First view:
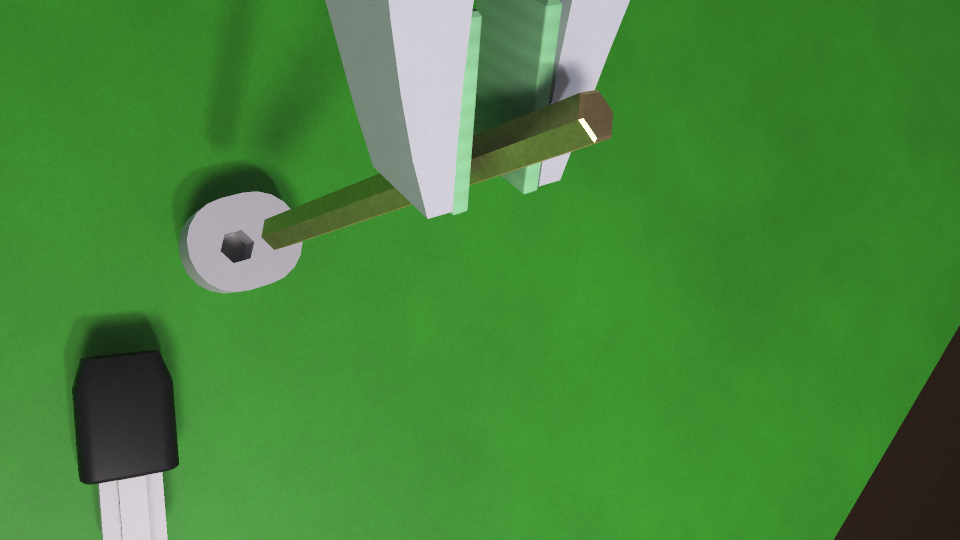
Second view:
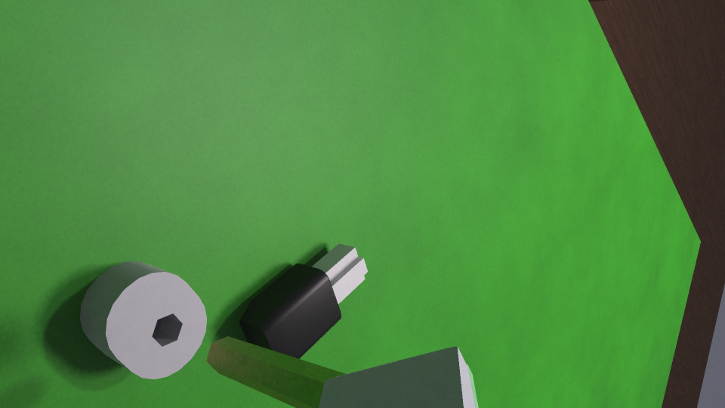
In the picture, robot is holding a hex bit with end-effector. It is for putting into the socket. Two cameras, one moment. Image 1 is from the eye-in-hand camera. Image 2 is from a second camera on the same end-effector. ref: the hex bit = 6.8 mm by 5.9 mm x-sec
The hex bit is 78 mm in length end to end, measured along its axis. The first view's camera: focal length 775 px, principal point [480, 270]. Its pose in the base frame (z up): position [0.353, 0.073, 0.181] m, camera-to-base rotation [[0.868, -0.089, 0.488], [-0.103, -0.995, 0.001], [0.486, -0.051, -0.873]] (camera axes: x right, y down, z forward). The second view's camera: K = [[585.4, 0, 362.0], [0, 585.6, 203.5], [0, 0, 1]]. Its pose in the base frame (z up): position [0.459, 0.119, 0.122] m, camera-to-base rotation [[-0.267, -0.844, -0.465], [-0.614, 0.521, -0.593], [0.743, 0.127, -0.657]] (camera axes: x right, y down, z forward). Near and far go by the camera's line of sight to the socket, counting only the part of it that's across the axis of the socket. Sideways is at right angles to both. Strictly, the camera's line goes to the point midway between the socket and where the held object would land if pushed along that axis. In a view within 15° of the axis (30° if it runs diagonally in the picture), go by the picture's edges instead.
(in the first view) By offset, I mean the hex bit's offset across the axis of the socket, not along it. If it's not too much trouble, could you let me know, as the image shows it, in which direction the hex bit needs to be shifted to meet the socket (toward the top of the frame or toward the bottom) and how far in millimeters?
Toward the bottom of the frame, 0.9 mm

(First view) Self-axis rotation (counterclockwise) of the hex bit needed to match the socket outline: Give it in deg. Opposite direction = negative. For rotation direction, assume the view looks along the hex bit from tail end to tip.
0

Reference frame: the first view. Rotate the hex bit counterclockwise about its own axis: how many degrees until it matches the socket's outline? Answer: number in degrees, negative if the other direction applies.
0

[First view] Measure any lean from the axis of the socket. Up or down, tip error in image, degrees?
Down 6°

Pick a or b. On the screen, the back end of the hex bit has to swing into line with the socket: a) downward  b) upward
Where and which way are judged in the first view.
a

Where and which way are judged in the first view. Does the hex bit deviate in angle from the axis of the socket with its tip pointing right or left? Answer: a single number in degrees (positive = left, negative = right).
13

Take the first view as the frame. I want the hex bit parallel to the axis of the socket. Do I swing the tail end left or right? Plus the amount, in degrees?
13° left

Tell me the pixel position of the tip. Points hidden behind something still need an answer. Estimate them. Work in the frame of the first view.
[276, 233]

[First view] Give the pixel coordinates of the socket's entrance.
[237, 246]

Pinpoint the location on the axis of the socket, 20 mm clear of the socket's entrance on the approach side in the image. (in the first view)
[260, 238]

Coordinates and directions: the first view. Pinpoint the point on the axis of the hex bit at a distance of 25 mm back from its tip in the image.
[348, 206]

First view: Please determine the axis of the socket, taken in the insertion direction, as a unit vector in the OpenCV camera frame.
[-0.49, 0.05, 0.87]

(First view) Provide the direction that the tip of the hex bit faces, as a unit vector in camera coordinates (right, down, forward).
[-0.67, 0.14, 0.73]

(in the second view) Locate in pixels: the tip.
[222, 354]

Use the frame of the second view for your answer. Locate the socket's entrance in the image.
[167, 330]

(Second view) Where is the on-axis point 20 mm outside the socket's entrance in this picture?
[222, 357]

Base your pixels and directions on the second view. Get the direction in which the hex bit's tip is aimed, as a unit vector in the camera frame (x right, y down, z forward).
[-0.61, 0.04, 0.79]

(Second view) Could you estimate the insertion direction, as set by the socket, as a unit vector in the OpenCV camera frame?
[-0.74, -0.13, 0.66]

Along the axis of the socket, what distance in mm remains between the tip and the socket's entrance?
22.5 mm

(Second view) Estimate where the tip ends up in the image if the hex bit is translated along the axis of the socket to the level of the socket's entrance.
[160, 323]

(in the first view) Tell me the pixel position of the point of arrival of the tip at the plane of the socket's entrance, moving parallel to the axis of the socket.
[249, 242]
